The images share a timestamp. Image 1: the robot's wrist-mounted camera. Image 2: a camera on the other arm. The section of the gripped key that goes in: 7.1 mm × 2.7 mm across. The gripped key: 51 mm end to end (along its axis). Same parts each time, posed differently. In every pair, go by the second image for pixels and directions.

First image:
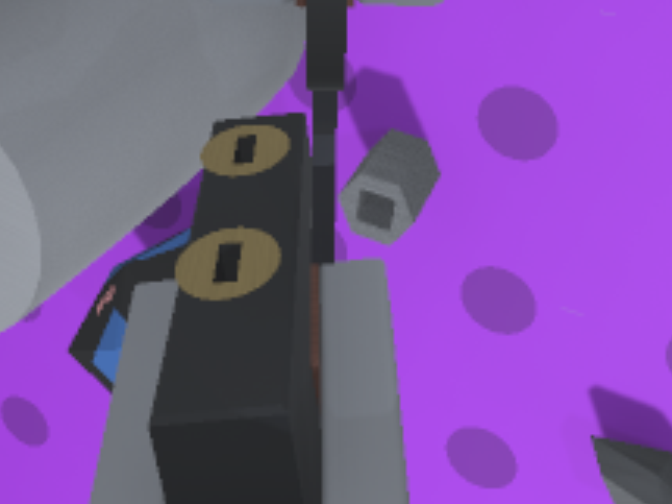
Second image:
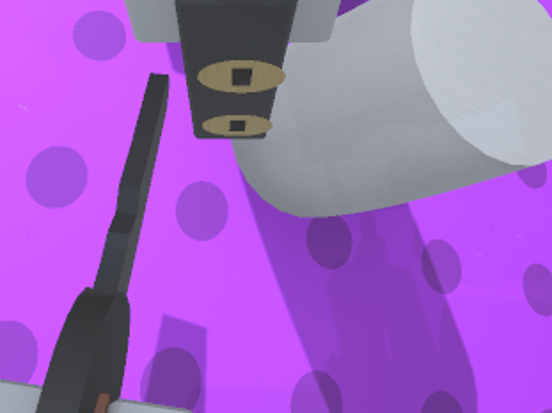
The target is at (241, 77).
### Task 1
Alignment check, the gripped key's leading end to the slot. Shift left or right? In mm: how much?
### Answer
Right, 12.0 mm
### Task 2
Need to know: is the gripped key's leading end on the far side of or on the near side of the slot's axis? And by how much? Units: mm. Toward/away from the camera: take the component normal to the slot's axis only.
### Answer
Near side, 1.5 mm
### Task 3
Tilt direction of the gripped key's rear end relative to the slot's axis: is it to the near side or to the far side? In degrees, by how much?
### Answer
Near side, 7.0 deg
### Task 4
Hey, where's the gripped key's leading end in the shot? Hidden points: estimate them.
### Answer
(160, 77)

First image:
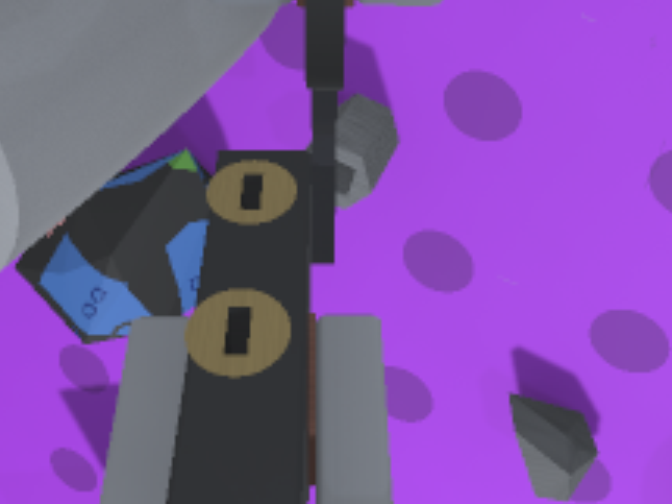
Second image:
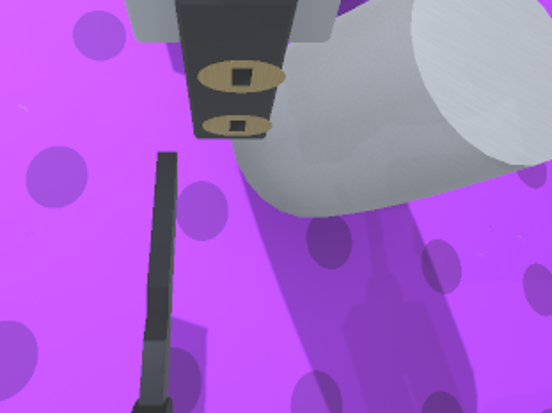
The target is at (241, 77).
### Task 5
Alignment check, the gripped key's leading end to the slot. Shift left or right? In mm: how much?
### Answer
Right, 10.4 mm
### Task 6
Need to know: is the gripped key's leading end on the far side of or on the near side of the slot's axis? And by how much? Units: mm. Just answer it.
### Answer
Far side, 1.6 mm
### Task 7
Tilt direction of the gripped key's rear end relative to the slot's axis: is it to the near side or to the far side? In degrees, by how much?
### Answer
0.0 deg
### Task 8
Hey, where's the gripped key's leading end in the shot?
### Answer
(167, 153)

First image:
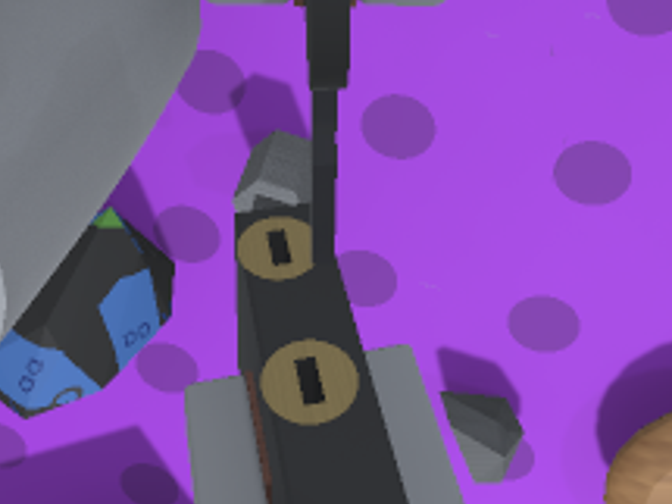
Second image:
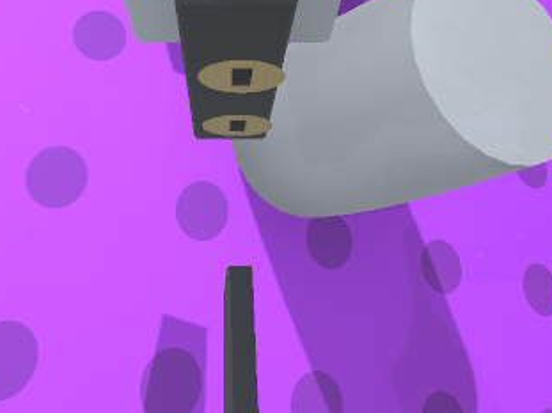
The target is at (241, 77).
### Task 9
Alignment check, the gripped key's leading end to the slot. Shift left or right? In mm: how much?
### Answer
Right, 0.4 mm
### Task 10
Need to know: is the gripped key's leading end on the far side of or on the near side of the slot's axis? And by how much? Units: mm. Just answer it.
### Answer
Near side, 4.1 mm
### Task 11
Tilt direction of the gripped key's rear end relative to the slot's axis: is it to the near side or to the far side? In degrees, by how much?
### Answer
Near side, 0.7 deg
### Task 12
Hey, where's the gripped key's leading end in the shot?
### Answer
(239, 266)

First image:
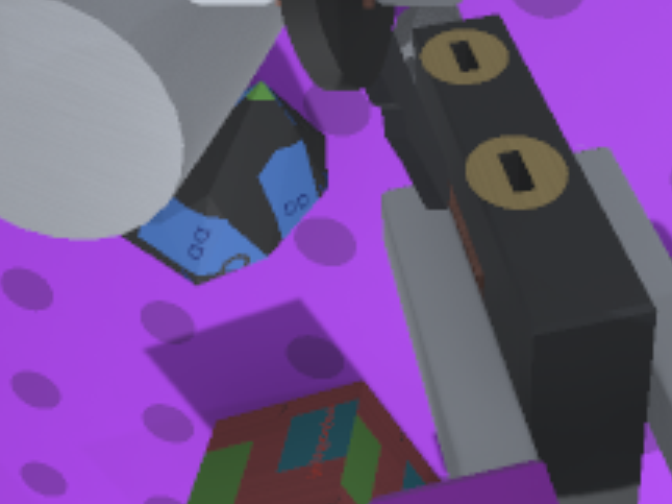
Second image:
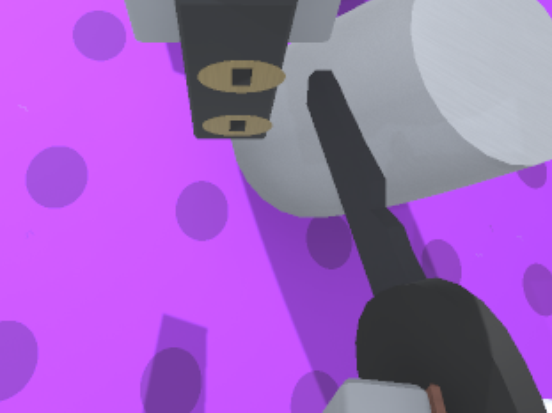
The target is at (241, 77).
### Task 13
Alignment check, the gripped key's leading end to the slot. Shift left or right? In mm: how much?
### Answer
Left, 11.4 mm
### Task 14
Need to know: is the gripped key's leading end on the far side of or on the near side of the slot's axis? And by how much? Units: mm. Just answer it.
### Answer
Near side, 2.1 mm
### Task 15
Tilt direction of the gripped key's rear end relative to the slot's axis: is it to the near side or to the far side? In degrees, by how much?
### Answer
Near side, 3.3 deg
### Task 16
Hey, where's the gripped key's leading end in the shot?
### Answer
(319, 73)

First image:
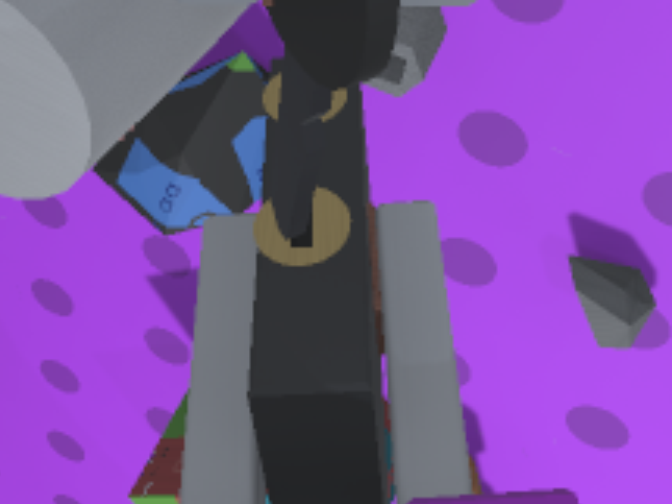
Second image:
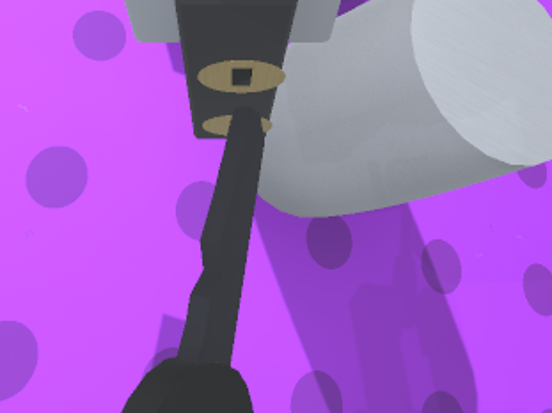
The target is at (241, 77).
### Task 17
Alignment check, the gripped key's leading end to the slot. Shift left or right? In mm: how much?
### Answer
Left, 0.7 mm
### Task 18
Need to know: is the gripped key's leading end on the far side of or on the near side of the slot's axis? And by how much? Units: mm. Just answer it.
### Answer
Near side, 6.9 mm
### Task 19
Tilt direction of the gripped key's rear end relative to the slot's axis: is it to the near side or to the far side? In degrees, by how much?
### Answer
0.0 deg
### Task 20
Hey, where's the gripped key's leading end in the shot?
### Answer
(247, 110)
